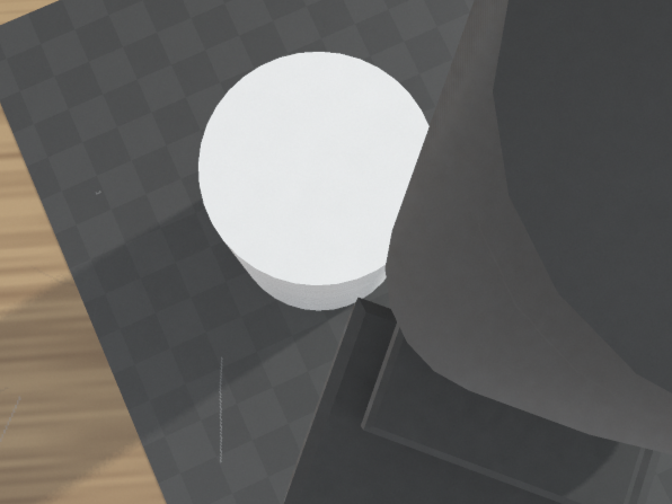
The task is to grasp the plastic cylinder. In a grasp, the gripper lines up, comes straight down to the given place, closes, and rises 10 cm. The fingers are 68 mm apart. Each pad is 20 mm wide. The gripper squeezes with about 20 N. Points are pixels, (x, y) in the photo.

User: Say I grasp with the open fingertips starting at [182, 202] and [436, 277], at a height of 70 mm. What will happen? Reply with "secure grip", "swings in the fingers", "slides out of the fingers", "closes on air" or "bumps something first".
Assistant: secure grip
